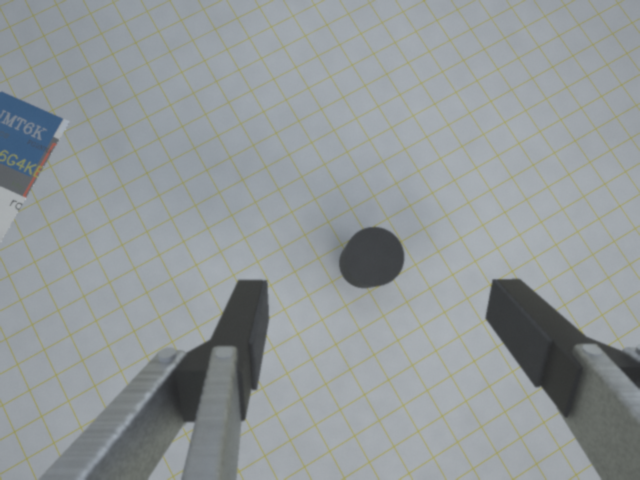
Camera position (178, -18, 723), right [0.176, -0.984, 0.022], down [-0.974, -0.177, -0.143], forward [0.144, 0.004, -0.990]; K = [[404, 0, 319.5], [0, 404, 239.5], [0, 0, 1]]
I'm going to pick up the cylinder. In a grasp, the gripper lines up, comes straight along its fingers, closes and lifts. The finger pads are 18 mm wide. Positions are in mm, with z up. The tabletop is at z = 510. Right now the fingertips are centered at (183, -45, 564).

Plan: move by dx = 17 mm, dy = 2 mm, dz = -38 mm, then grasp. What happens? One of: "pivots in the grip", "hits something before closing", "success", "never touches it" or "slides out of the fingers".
success
